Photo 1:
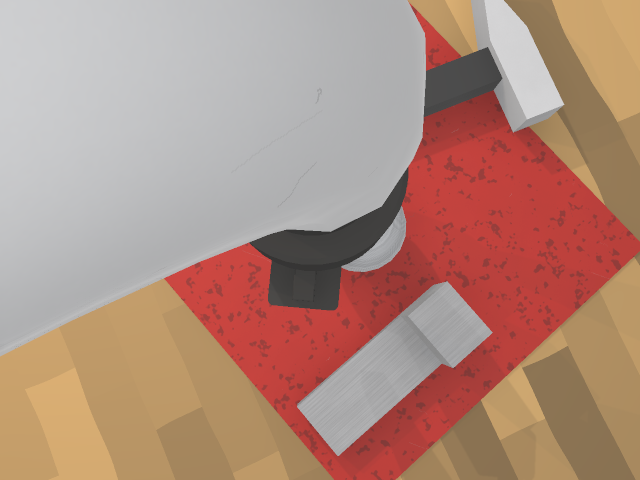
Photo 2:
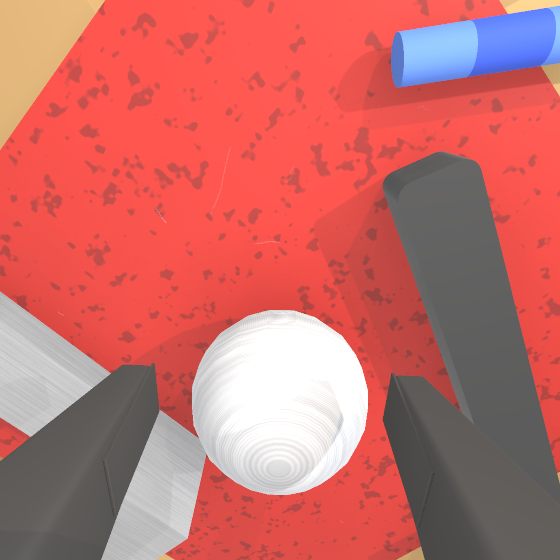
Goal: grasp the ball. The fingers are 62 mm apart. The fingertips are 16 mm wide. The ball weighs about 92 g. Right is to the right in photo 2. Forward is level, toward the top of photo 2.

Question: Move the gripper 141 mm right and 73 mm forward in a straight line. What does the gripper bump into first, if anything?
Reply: Nothing
